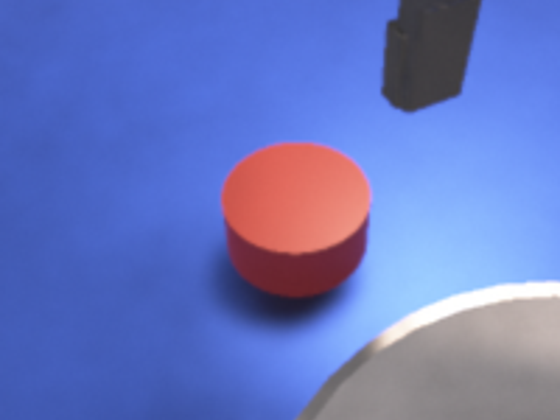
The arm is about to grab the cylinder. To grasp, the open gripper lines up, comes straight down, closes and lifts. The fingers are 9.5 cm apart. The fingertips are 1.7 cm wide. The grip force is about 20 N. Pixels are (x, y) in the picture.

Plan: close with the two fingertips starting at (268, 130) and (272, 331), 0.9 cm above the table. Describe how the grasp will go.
It's held firmly, and lifts cleanly.
